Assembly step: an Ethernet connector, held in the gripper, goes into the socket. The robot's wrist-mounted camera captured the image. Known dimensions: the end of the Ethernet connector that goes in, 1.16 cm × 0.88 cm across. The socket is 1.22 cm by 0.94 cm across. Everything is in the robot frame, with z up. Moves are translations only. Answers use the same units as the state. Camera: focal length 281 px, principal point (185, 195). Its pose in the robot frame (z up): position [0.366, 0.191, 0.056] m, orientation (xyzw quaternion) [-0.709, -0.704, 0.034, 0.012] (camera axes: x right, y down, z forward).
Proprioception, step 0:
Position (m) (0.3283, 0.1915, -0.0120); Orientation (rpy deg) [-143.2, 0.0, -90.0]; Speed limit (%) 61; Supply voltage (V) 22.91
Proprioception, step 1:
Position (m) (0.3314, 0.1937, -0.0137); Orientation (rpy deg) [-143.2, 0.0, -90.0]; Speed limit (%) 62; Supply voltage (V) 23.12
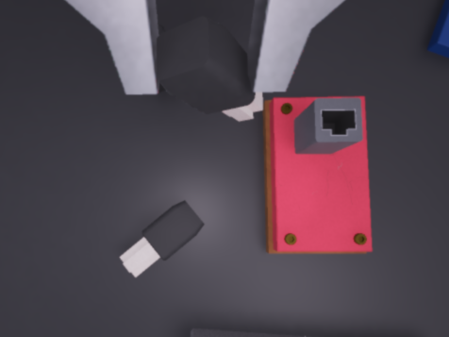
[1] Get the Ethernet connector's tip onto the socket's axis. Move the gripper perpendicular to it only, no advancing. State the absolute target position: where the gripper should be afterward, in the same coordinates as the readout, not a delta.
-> (0.3337, 0.2299, -0.0137)
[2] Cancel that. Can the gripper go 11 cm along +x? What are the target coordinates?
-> (0.4414, 0.1937, -0.0137)
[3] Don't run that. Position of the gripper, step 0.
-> (0.3283, 0.1915, -0.0120)
